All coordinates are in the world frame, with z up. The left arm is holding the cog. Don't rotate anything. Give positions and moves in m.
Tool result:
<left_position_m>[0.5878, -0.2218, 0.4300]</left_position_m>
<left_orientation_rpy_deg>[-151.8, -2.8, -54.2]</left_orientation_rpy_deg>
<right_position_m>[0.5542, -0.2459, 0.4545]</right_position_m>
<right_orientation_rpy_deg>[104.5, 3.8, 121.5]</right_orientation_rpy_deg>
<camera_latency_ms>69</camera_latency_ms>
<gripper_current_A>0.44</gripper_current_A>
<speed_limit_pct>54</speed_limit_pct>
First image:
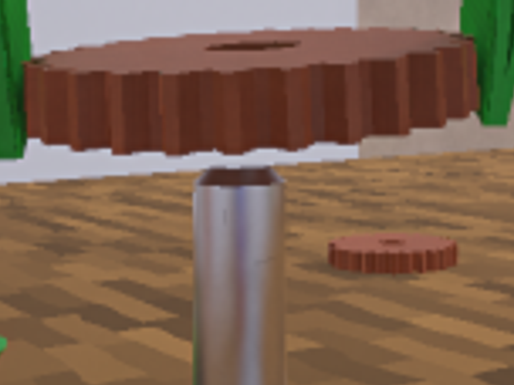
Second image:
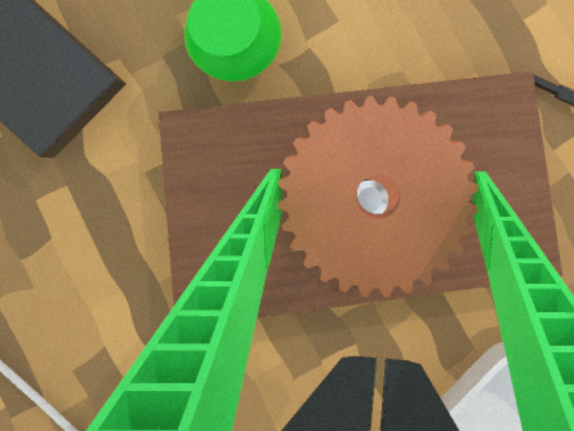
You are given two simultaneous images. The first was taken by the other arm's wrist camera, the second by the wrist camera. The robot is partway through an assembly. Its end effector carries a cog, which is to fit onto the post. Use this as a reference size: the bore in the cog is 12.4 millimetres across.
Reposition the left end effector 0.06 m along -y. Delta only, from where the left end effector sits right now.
[0.0000, -0.0600, 0.0000]
